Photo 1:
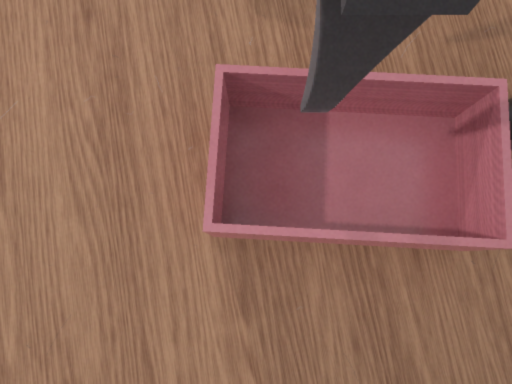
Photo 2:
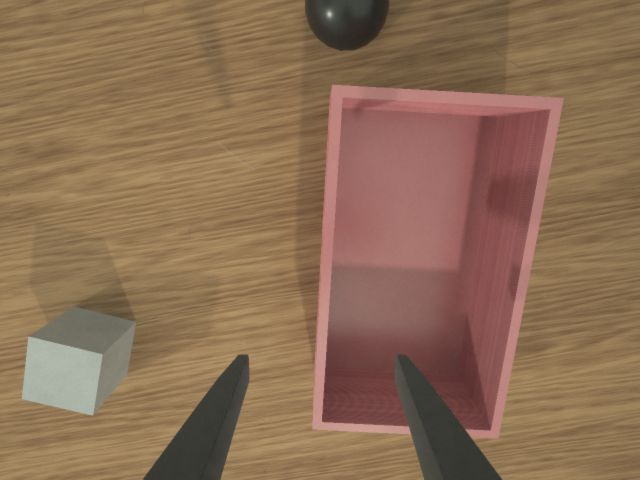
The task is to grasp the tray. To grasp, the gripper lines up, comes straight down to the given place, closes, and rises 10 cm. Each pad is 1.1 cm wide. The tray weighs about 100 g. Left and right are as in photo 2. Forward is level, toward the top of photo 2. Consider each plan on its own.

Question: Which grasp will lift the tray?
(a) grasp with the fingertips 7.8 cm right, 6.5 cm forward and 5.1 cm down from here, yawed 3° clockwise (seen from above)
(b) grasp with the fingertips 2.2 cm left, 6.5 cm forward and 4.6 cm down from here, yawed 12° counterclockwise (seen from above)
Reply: (a)

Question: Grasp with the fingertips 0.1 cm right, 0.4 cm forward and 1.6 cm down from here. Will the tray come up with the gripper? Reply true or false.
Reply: false

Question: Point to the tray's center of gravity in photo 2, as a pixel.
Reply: (408, 260)

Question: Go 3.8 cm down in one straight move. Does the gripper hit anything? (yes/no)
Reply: no

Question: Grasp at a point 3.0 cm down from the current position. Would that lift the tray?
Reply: Yes.

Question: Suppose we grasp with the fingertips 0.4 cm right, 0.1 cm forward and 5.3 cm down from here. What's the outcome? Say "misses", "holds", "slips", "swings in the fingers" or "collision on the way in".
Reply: holds

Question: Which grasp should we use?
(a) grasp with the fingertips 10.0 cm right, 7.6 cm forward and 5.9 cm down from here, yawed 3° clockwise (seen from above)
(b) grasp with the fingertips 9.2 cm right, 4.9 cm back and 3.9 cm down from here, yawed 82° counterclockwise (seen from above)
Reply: (a)

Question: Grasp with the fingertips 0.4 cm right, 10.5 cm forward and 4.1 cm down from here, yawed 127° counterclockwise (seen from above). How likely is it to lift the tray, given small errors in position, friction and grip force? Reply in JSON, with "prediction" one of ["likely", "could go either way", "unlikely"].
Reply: {"prediction": "likely"}

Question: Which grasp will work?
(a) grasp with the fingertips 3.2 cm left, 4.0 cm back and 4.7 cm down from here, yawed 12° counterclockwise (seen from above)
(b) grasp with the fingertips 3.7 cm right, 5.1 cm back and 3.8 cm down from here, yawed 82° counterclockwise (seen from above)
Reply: (b)
